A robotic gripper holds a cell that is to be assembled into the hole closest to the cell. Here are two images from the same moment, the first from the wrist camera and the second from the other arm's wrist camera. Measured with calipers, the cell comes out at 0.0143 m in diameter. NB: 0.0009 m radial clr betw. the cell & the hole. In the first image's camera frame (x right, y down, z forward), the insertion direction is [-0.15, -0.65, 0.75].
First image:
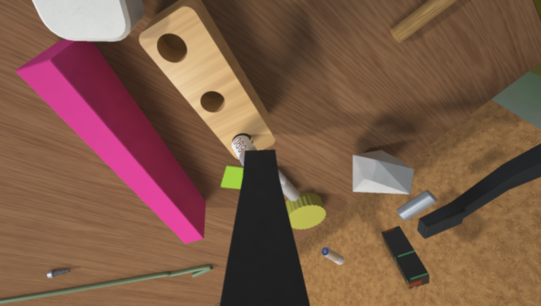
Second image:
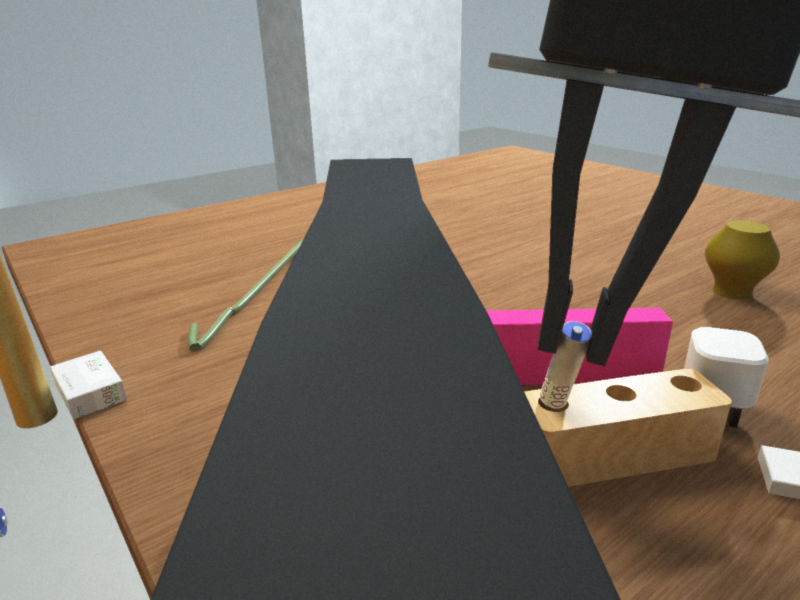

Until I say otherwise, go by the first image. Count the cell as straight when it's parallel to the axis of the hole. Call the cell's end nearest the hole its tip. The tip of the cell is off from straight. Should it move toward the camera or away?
toward
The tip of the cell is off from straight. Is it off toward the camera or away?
away
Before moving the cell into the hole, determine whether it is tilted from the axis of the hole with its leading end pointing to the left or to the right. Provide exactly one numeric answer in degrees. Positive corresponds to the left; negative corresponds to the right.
+15
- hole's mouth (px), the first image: (242, 141)
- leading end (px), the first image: (240, 143)
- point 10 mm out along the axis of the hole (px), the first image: (243, 150)
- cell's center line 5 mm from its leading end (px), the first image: (243, 146)
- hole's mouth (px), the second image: (553, 402)
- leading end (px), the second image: (553, 398)
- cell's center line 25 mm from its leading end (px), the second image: (564, 366)
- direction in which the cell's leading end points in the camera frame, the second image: [-0.05, 0.74, 0.67]
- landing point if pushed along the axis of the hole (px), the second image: (552, 401)
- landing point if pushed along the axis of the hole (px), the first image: (240, 142)
